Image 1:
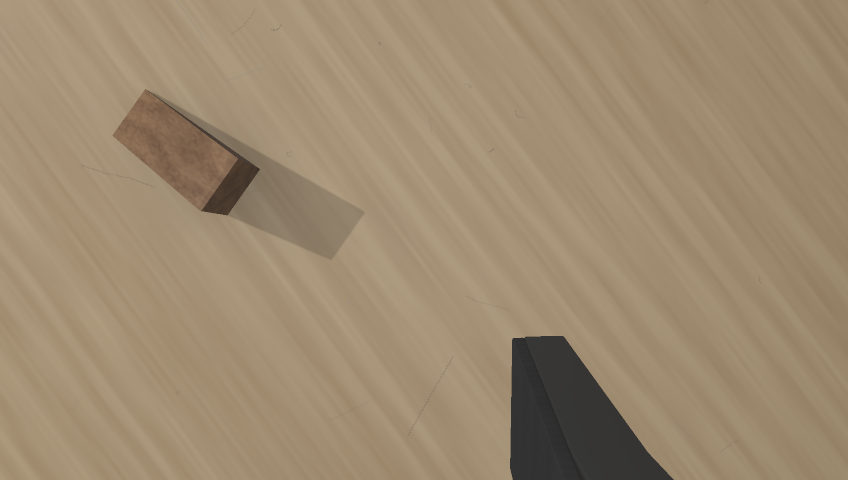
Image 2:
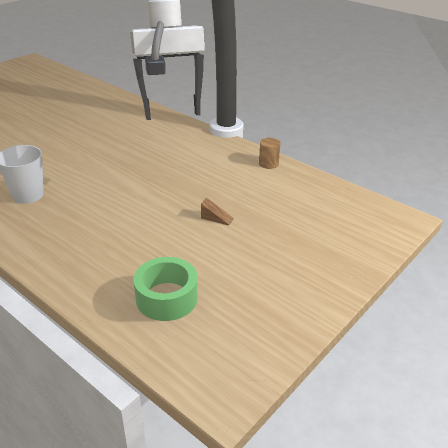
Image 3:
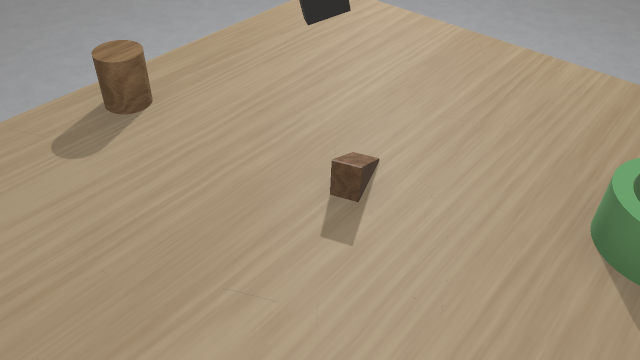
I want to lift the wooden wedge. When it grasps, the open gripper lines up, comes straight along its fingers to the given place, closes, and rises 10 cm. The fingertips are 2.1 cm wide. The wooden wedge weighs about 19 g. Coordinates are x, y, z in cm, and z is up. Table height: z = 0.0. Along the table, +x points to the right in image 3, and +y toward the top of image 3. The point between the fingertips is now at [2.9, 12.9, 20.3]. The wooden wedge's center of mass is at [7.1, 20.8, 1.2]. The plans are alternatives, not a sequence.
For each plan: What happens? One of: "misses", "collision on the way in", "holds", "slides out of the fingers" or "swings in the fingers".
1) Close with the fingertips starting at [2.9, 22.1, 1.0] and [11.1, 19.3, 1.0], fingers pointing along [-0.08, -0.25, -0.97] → holds
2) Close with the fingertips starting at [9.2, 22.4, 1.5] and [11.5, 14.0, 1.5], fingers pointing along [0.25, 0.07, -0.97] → collision on the way in
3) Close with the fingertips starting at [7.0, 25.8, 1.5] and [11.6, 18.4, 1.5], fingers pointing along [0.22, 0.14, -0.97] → slides out of the fingers
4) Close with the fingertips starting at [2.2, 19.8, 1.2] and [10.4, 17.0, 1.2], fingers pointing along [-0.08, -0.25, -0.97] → holds
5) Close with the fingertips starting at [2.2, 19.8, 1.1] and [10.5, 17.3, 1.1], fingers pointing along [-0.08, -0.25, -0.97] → holds
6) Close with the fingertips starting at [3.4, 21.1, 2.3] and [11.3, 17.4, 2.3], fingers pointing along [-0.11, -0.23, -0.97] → holds
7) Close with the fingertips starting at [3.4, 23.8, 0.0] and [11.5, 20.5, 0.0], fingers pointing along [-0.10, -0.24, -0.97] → collision on the way in
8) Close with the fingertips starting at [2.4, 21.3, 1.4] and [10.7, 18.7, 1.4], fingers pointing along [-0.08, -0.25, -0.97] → holds
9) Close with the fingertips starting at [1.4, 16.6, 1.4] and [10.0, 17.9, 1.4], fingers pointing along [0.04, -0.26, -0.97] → slides out of the fingers
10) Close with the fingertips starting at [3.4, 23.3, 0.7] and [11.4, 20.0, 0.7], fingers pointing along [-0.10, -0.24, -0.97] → holds
